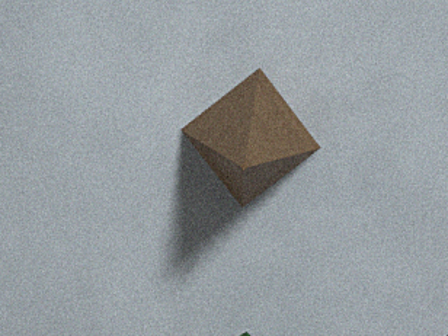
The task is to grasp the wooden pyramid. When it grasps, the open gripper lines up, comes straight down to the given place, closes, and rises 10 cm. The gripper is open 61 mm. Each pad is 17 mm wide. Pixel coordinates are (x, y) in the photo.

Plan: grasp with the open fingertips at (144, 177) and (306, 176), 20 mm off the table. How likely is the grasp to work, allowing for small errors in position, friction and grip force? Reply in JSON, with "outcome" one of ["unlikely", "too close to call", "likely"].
{"outcome": "too close to call"}
